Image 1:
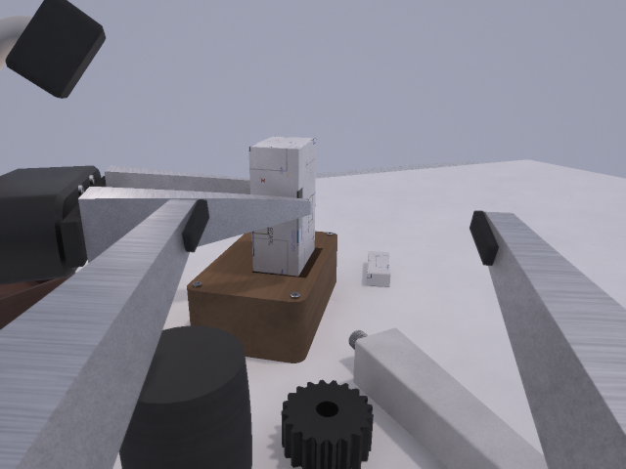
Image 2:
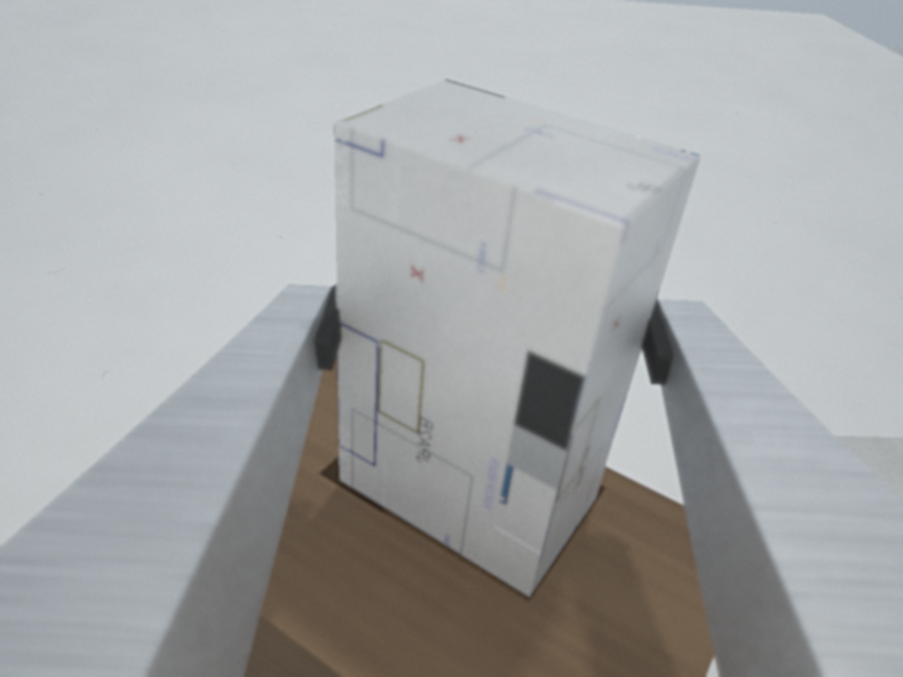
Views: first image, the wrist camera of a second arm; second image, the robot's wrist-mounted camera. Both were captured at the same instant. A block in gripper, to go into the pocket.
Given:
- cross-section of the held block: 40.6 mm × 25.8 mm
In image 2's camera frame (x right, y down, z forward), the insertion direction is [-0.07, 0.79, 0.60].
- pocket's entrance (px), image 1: (289, 259)
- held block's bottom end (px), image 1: (285, 259)
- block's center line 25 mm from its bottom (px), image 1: (285, 219)
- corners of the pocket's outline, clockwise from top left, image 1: (276, 244), (322, 248), (306, 278), (251, 272)
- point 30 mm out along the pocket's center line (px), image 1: (289, 210)
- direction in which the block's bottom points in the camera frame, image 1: [-0.01, 0.94, 0.34]
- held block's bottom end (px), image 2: (468, 489)
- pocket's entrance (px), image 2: (463, 480)
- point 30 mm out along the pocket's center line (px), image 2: (478, 358)
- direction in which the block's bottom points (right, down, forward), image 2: [-0.08, 0.79, 0.60]
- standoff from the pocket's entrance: 0.6 mm
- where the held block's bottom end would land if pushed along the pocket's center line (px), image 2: (468, 492)
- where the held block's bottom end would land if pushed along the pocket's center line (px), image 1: (285, 260)
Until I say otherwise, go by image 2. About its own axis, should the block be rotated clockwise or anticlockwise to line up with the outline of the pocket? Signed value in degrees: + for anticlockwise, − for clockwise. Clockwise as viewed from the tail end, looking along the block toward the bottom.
0
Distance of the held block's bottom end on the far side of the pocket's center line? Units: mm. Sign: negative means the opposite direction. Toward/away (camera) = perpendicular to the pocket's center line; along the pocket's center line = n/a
-2.7
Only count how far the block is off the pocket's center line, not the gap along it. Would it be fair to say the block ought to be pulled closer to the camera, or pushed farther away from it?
pushed
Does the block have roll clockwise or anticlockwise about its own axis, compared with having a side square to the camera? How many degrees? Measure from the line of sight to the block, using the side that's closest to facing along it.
27° clockwise
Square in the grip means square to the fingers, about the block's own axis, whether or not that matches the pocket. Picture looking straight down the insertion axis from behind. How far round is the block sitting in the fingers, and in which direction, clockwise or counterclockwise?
31° clockwise
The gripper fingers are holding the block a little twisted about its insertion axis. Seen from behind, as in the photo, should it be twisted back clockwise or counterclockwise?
Counterclockwise
